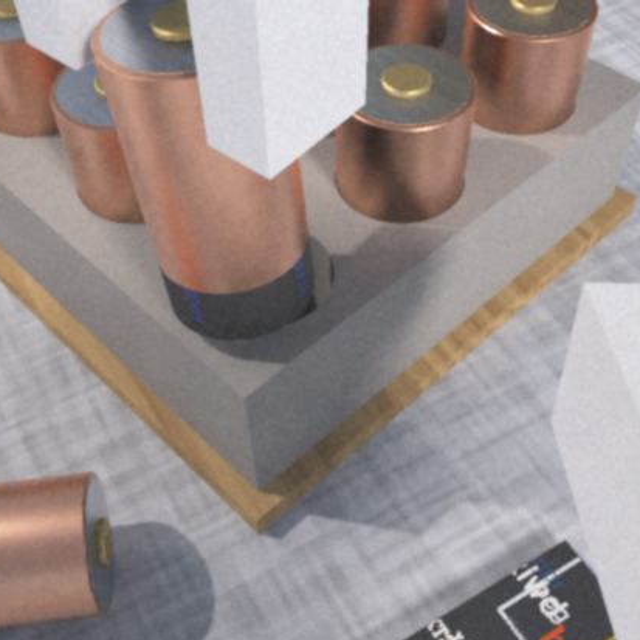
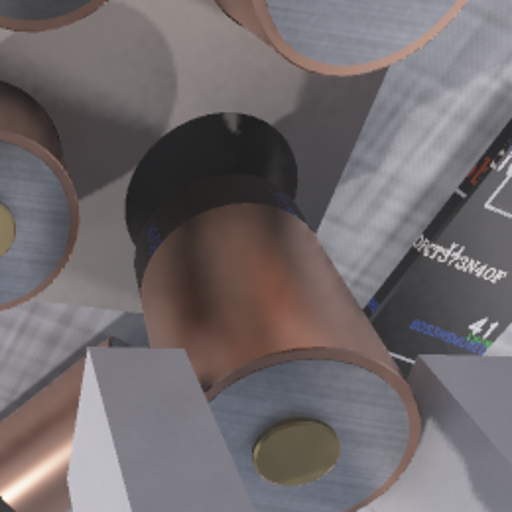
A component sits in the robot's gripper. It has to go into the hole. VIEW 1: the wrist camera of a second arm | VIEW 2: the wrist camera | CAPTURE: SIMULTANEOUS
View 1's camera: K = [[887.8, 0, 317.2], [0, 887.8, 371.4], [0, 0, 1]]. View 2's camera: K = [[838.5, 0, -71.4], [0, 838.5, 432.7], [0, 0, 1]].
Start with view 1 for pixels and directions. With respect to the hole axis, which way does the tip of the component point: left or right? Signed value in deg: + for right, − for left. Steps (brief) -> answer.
Tip at (242,287)
50 mm back along its center line: (185,24)
If it were straight, that would be at (209,35)
The difference has a component of 23.6 px left
At about 7.49 px/mm, that's 23.6 / 7.49 = 3.2 mm
Its back end leans asin(3.2 / 50) = 4° that way, so its tip points right
Answer: +4
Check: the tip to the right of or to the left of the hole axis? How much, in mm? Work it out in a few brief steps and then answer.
Tip at (242,287), hole at (263,273)
Gap along the axis ≈ 3.8 mm
Pushed straight in, it lands at (244,301)
Its miss has a component of 22.2 px left
Scale that way ≈ 5.45 px/mm
Offset = 22.2 / 5.45 = 4.1 mm
Answer: Left, 4.1 mm
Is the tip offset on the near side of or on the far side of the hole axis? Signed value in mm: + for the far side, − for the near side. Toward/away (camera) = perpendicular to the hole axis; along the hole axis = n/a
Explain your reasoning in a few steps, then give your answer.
View 1: tip at (242,287), hole at (263,273)
View 2: tip at (218,253), hole at (210,198)
Let g be the gap along the axis, d the offset away from view 1's camera, and s the offset to the right in view 1
s ≈ -4.1 mm
In view 1 it looks -2.2 mm out along the axis: 0.68 g + 0.73 d + 0.01 s = -2.2
In view 2 it looks 7.8 mm out along the axis: 0.46 g - 0.88 d - 0.09 s = 7.8
Solving: g = 3.8 mm, d = -6.5 mm
Answer: -6.5
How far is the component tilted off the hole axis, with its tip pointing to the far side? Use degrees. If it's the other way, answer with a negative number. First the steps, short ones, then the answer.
If it were straight, the component would be seen about 42° from end-on
It's seen about 46° from end-on
Its back end leans 46 - 42 = 4° to the far side, so its tip points to the near side
Answer: -4
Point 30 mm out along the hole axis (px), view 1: (250,144)
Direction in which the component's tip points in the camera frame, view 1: [0.09, 0.64, 0.77]
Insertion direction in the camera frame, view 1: [0.02, 0.59, 0.80]
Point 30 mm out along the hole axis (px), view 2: (269,289)
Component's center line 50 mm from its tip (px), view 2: (294,448)
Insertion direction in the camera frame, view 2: [0.01, -0.61, 0.79]
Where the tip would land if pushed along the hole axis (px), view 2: (211,243)
